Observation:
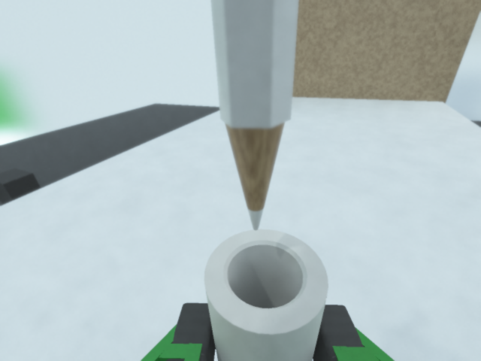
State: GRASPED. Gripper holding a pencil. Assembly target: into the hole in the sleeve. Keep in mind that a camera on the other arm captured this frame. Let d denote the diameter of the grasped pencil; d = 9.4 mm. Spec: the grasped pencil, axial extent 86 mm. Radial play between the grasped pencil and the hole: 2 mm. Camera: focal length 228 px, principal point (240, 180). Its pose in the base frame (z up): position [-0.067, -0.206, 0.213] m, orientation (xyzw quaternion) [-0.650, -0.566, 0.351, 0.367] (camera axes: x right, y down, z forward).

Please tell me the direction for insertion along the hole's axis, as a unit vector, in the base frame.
[0.00, 0.00, -1.00]

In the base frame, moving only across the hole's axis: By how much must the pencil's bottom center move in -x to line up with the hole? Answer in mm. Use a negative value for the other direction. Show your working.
Move right ≈ 1.6 mm, along [0.19, 0.98, 0.00]
Move away from the camera ≈ -2.6 mm, along [-0.98, 0.19, 0.00]
x: 1.6 × 0.19 + -2.6 × -0.98 = 2.9 mm
Answer: -2.9

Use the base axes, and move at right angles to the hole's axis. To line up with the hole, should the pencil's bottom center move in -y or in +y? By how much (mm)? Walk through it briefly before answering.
Move right ≈ 1.6 mm, along [0.19, 0.98, 0.00]
Move away from the camera ≈ -2.6 mm, along [-0.98, 0.19, 0.00]
y: 1.6 × 0.98 + -2.6 × 0.19 = 1.1 mm
Answer: +y, 1.1 mm

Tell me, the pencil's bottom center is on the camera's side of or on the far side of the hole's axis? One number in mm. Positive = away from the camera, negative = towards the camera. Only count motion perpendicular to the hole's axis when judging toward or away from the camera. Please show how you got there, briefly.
Bottom at (255, 228), hole at (264, 269)
Gap along the axis ≈ 7.1 mm
Pushed straight in, it lands at (255, 257)
Its miss has a component of 11.4 px away from the camera
Scale that way ≈ 4.42 px/mm
Offset = 11.4 / 4.42 = 2.6 mm
Answer: 2.6

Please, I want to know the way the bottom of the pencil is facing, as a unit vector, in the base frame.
[0.00, 0.00, -1.00]

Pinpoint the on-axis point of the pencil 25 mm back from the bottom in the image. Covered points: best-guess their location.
(254, 65)

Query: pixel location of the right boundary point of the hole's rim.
(302, 271)

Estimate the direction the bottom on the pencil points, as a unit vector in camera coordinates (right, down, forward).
[0.04, 0.88, 0.48]

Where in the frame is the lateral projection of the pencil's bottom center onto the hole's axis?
(265, 239)

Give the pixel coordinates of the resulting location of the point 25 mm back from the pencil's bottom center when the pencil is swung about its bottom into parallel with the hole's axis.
(254, 65)
